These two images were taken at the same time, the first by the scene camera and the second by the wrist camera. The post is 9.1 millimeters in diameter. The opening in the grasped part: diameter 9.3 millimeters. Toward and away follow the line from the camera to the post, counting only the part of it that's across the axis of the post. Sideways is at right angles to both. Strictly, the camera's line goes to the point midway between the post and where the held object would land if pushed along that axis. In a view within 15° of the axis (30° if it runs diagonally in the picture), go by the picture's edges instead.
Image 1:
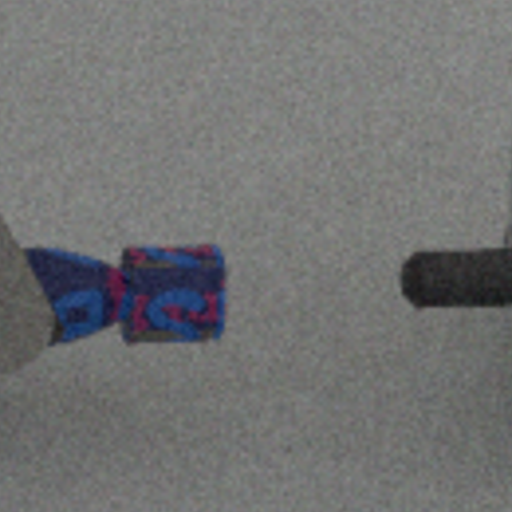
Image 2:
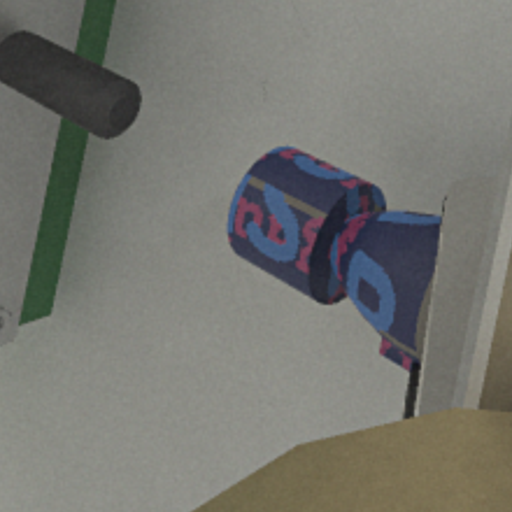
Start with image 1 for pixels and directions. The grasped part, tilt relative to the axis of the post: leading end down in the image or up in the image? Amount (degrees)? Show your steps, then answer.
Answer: Leading end at [217, 292]
20 mm back along its center line: [86, 296]
If it were straight, that would be at [85, 295]
The difference has a component of 0.4 px down in the image
At about 6.6 px/mm, that's 0.4 / 6.6 = 0.1 mm
Its rear end leans asin(0.1 / 20) = 0° that way
=> 0°
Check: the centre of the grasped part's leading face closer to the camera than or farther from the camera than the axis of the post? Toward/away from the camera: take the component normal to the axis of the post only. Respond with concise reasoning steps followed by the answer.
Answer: Image 1: leading end at [217, 292], post at [404, 279]
Image 2: leading end at [268, 201], post at [124, 113]
Let g be the gap along the axis, d the offset away from image 1's camera, and s the offset downward in image 1
s ≈ 1.5 mm
In image 1 it looks 28.4 mm out along the axis: 0.97 g + 0.23 d = 28.4
In image 2 it looks 1.3 mm across the axis (down is positive): 0.74 d - 0.68 s = 1.3
Solving: g = 28.5 mm, d = 3.1 mm
=> Farther
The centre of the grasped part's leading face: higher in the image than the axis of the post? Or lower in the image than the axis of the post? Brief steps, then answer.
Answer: Leading end at [217, 292], post at [404, 279]
Gap along the axis ≈ 28.4 mm
Pushed straight on, it lands at [399, 289]
Its miss has a component of 9.4 px down in the image
Scale that way ≈ 6.43 px/mm
Offset = 9.4 / 6.43 = 1.5 mm
=> Lower
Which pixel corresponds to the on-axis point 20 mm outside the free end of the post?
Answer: [276, 282]
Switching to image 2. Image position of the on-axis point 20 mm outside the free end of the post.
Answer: [216, 161]
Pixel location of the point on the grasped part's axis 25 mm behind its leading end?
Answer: [422, 281]
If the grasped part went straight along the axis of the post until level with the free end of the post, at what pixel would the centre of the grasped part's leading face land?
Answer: [133, 128]
